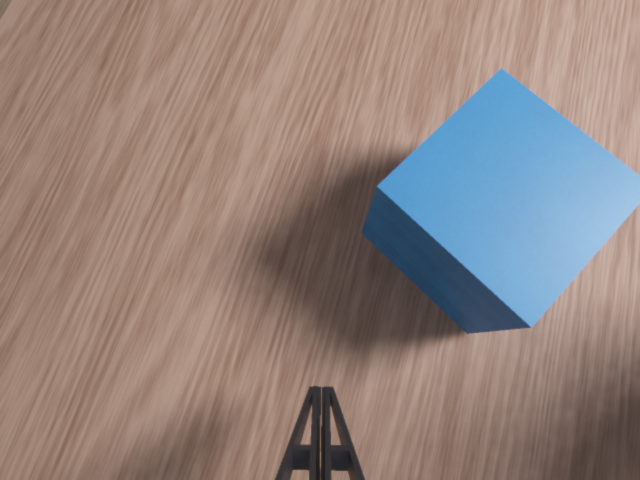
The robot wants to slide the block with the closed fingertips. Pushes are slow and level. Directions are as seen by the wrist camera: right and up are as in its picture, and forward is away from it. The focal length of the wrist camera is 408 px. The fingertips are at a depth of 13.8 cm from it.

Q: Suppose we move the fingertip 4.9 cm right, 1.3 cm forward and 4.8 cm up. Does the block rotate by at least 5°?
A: No
